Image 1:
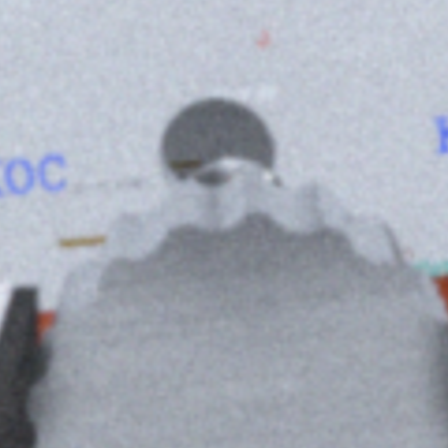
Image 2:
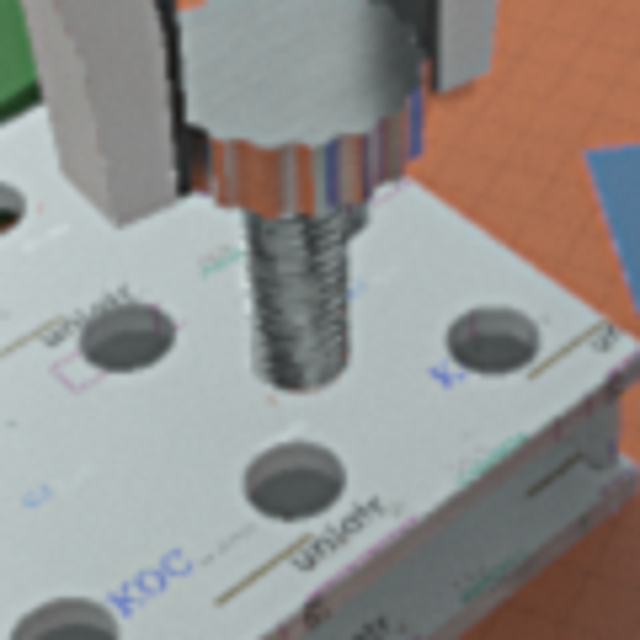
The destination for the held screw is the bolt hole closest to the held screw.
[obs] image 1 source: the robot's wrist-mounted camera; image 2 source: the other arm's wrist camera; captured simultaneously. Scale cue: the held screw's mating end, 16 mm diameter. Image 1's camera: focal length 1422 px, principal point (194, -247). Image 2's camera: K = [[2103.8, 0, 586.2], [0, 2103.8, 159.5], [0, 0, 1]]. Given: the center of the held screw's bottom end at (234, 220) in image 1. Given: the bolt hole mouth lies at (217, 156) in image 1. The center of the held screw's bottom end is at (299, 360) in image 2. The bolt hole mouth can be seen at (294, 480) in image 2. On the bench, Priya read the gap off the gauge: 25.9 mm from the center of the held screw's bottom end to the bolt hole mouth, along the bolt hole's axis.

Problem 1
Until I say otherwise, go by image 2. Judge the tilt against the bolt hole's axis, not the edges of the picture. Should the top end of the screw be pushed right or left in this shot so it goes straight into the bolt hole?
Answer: Left.

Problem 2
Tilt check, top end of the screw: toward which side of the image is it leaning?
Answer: Right

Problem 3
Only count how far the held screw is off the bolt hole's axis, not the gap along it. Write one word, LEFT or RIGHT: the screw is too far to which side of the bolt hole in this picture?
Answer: RIGHT

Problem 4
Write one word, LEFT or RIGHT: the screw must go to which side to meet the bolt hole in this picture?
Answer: LEFT

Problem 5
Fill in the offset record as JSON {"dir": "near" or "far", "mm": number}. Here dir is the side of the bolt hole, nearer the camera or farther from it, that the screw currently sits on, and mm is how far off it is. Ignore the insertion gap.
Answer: {"dir": "far", "mm": 2}

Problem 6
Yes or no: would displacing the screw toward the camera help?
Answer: Yes

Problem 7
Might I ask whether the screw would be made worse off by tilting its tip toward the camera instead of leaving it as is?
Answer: Yes

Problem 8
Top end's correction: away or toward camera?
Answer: toward
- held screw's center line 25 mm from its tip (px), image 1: (240, 298)
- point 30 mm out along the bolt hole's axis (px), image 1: (207, 232)
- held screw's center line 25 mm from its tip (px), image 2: (294, 236)
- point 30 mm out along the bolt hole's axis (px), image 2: (281, 351)
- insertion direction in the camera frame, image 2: [-0.03, 0.75, 0.66]
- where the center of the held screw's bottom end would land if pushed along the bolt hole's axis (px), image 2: (310, 470)
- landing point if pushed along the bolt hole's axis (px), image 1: (239, 155)
